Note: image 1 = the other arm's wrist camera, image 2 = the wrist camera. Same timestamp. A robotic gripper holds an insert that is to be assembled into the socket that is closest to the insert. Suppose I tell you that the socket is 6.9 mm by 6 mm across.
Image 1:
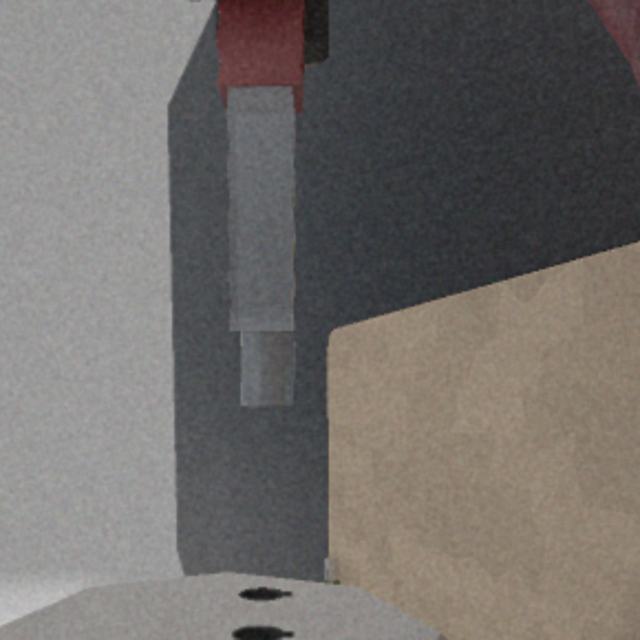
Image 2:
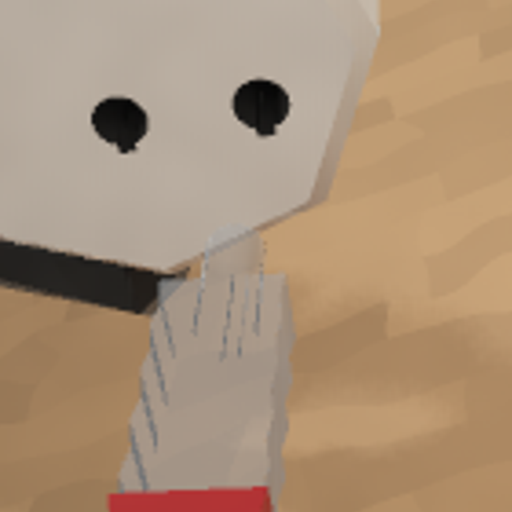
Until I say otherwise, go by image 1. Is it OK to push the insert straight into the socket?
No. Move the insert 1.2 mm to the far side. Then push it straight in.
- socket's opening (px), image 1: (262, 594)
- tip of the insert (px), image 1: (264, 405)
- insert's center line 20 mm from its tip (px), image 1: (263, 228)
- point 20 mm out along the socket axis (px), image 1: (261, 437)
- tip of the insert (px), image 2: (236, 248)
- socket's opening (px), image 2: (261, 104)
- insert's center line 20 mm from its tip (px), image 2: (215, 402)
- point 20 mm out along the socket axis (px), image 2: (251, 217)
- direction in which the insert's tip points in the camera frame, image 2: [0.06, -0.65, 0.76]
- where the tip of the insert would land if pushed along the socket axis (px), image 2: (250, 109)
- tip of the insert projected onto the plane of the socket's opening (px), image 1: (265, 596)
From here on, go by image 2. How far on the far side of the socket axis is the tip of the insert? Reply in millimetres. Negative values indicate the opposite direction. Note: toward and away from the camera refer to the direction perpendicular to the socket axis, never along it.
0.7
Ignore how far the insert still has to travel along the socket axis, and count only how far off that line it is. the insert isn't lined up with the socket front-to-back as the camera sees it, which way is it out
back, away from the camera
